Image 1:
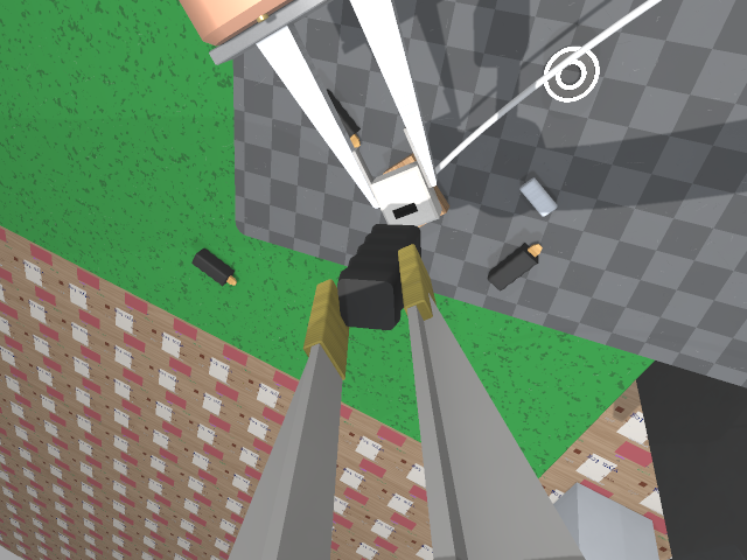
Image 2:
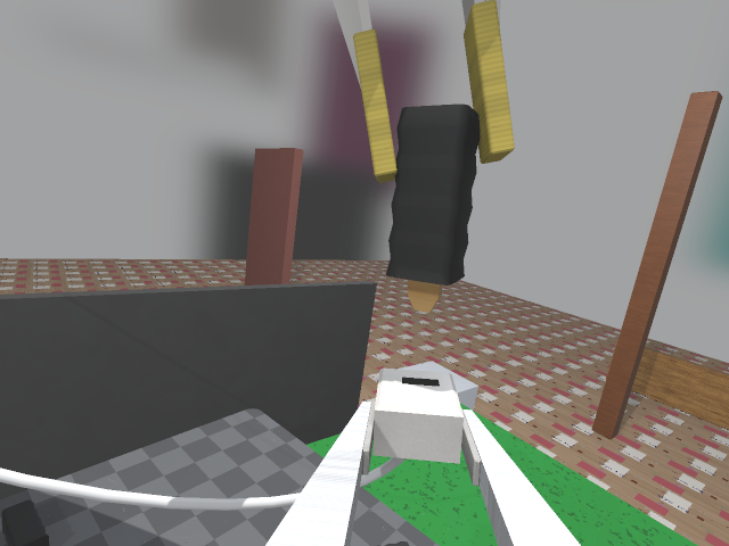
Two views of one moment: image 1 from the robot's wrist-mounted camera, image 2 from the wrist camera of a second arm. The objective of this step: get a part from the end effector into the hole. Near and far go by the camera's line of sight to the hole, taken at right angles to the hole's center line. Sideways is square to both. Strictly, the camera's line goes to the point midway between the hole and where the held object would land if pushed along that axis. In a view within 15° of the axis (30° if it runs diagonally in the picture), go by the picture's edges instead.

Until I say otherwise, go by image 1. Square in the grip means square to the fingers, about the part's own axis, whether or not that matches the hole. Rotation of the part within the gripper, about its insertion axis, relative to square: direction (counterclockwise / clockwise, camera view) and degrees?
clockwise, 23°

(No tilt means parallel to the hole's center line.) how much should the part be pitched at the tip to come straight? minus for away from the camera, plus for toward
-2°

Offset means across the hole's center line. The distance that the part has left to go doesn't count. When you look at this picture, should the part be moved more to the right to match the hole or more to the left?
left

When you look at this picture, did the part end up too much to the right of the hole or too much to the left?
right

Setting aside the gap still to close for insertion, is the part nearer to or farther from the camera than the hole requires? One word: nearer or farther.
farther

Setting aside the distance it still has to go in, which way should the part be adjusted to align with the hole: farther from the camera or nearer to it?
Nearer

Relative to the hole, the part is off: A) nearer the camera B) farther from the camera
B

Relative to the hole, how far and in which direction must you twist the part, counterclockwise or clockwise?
Twist it 22° counterclockwise.

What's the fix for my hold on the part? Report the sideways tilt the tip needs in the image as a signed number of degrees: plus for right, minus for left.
-2°

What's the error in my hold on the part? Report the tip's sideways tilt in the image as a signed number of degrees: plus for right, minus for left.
2°

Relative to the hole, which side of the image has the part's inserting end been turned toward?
Right
